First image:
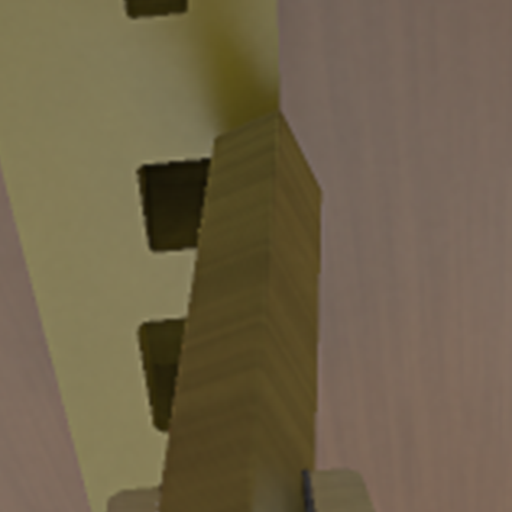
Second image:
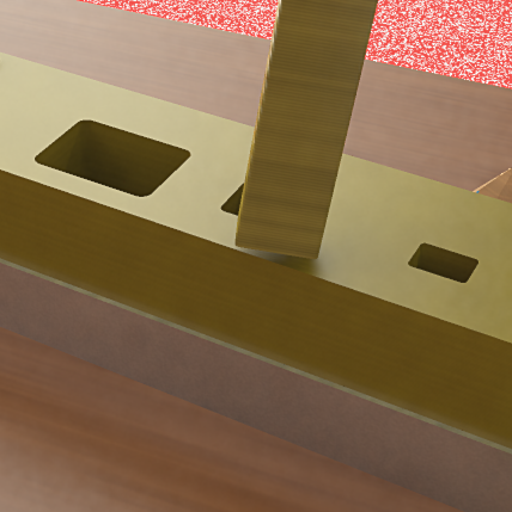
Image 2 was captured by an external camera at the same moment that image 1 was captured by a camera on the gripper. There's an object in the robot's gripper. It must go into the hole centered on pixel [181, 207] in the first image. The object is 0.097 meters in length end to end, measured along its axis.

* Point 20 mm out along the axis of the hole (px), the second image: (275, 128)
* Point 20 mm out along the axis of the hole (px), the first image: (186, 278)
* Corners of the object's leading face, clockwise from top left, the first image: (211, 138), (280, 108), (323, 195), (258, 221)
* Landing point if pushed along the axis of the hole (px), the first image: (266, 153)
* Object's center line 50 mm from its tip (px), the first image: (252, 358)

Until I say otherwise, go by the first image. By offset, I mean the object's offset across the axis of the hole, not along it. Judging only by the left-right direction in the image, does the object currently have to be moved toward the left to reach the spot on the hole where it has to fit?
Yes

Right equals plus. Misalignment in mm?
15.8 mm
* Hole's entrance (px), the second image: (268, 206)

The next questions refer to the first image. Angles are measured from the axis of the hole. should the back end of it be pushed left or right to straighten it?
right

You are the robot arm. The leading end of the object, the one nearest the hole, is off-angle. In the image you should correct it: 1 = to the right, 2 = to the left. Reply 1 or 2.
2

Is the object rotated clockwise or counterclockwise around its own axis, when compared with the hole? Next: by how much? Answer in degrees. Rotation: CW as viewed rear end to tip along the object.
Counterclockwise, 23 deg

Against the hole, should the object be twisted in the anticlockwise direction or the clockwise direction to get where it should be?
clockwise
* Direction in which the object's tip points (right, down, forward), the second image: [-0.13, 0.82, 0.56]
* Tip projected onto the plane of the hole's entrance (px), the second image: (275, 254)
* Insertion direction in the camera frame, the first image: [-0.07, -0.77, 0.63]
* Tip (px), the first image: (268, 167)

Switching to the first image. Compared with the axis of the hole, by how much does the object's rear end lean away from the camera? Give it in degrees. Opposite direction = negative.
-3
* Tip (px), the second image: (276, 238)
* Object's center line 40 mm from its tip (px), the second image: (314, 59)

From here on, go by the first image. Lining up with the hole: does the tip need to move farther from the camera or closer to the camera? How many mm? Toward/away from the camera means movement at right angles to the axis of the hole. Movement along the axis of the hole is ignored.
Farther, 8.5 mm

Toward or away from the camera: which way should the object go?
Away from the camera

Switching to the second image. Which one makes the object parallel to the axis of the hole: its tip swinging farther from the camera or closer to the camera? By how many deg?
Farther, 6 deg

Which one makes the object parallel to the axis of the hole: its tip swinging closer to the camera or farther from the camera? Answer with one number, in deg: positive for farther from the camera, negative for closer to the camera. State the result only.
6
